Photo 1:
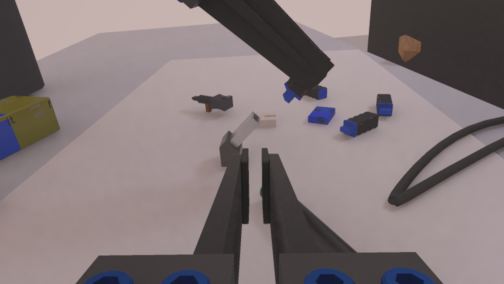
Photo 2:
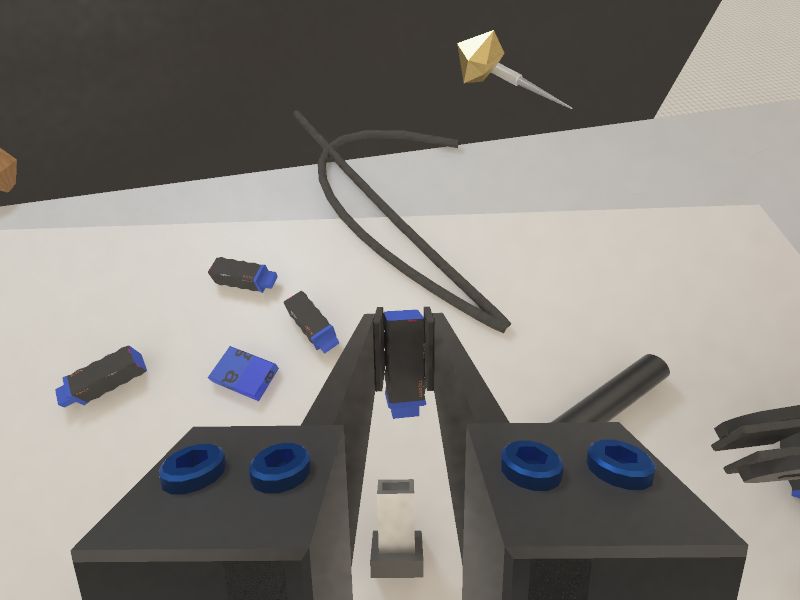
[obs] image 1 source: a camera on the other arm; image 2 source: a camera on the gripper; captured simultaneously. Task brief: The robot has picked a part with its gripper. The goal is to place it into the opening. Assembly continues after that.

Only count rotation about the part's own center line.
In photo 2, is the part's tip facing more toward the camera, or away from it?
Away
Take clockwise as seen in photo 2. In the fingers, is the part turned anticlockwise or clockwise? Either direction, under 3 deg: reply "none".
Anticlockwise
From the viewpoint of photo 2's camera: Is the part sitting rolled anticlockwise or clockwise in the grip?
Anticlockwise
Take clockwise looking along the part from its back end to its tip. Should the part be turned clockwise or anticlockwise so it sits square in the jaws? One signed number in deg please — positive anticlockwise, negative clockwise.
-9
